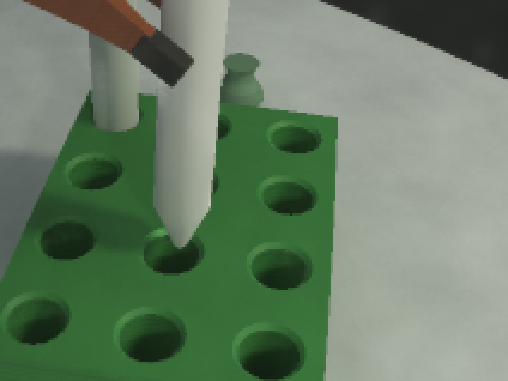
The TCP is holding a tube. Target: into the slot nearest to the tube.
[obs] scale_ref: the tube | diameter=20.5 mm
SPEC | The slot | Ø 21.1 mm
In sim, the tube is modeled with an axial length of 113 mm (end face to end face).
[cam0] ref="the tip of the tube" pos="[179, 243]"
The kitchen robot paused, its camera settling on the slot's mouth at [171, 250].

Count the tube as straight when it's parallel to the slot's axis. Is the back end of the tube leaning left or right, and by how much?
Right, 2.0°
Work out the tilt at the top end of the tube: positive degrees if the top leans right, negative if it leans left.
+2.0°
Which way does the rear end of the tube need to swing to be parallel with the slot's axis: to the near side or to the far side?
Near side
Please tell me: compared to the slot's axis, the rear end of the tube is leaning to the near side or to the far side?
Far side
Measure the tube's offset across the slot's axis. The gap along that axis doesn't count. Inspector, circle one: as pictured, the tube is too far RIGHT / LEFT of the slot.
Right
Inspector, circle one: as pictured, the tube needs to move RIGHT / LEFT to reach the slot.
Left
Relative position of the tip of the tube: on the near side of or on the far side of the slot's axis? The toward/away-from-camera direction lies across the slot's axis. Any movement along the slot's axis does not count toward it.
Far side
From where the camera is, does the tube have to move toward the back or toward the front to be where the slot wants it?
front
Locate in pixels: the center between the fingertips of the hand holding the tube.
[200, 52]
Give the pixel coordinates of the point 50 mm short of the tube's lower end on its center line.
[186, 127]
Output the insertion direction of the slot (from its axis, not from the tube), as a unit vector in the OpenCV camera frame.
[-0.03, 0.67, 0.74]
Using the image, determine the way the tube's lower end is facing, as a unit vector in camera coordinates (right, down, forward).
[-0.07, 0.74, 0.67]
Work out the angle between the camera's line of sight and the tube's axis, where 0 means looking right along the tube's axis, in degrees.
51.1 degrees
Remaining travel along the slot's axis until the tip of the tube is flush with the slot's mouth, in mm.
1.7 mm
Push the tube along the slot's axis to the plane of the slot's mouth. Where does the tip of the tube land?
[179, 246]
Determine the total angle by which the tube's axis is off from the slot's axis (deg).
5.9 degrees
